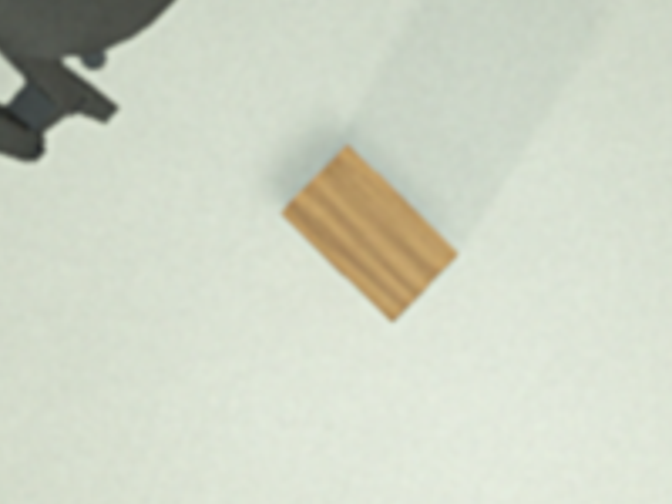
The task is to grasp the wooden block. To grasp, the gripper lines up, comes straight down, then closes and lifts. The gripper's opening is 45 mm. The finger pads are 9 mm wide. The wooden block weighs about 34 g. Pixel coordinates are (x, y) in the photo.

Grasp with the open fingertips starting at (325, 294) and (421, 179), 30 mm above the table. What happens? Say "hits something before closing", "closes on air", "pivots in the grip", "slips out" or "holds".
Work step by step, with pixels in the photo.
Way in: clear.
The fingers overlap it by 15 mm from their tips.
Width at the pads: 28 mm
Once gripped, the pads press on it about 5° from head-on.
Weight: about 34 g
Center of mass: (371, 237), 1 mm horizontally from the middle of where it's gripped
The pads can hold that.
Answer: holds
